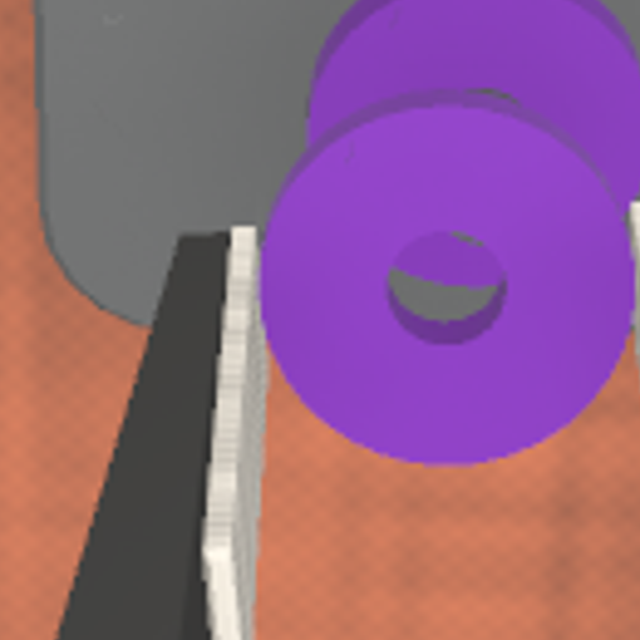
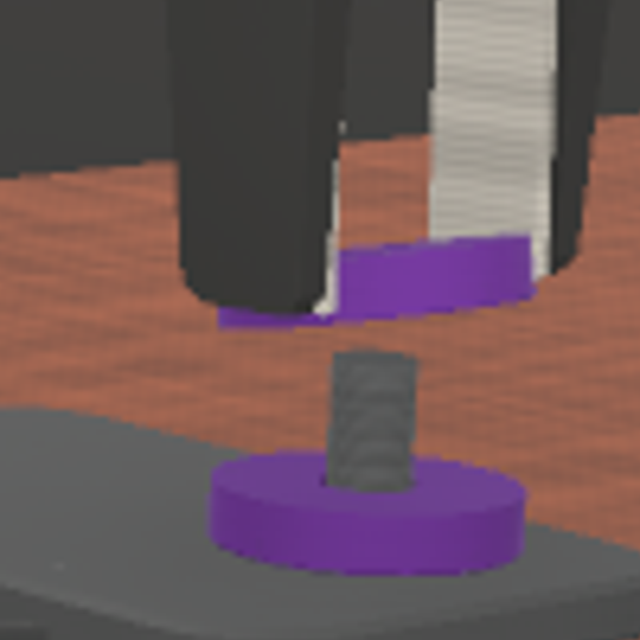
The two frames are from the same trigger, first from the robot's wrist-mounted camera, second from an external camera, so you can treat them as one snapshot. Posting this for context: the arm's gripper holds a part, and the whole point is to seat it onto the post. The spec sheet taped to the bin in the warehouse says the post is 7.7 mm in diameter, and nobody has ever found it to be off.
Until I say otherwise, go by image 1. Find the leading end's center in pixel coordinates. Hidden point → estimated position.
[444, 265]
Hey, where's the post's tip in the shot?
[485, 201]
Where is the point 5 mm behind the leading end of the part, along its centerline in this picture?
[446, 286]
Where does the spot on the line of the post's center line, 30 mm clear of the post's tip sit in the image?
[506, 410]
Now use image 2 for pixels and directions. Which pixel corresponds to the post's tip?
[375, 357]
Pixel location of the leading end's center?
[377, 313]
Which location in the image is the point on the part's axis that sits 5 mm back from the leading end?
[371, 257]
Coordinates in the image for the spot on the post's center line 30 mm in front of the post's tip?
[393, 22]
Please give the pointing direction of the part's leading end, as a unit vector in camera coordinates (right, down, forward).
[0.10, 0.99, 0.04]
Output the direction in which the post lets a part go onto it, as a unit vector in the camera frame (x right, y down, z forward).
[-0.04, 0.98, 0.18]
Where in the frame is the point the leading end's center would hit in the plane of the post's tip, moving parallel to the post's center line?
[374, 367]
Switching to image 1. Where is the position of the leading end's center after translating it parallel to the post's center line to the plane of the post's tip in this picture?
[442, 236]
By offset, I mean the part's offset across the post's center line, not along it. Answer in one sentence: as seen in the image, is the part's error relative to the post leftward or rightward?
Its error is leftward.
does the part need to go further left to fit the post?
no
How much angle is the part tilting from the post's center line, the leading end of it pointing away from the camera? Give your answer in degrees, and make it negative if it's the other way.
12
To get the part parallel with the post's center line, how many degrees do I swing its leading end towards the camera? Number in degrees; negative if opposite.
12
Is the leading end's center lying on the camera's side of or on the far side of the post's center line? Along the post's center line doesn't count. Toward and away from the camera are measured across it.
Far side
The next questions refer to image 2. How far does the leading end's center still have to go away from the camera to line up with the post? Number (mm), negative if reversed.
5
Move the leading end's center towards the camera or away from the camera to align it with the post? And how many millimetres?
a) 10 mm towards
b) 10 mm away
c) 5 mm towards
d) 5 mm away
d
